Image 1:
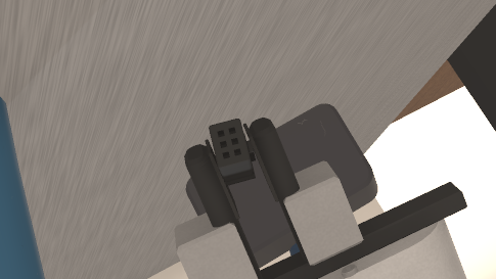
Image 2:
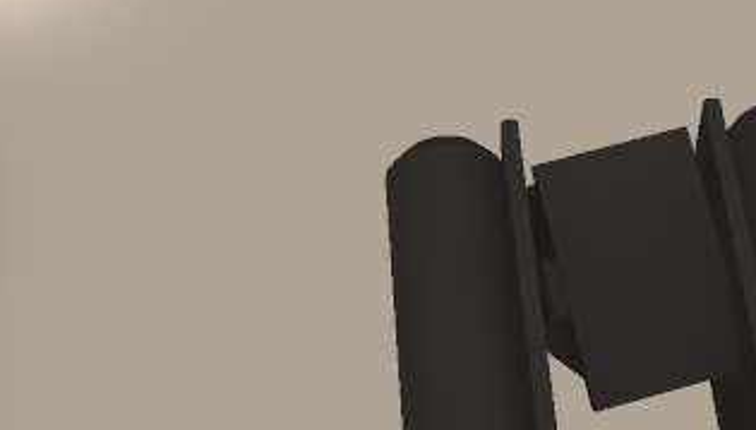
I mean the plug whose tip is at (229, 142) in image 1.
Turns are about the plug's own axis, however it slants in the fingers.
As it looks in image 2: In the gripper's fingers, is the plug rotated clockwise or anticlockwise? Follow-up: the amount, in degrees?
8 degrees anticlockwise
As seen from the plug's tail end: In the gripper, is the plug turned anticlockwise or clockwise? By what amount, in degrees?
8 degrees anticlockwise
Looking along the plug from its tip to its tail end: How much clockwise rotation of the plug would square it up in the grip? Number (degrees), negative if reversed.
-8
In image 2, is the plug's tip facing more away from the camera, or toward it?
Away
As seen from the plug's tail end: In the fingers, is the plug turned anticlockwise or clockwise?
Anticlockwise
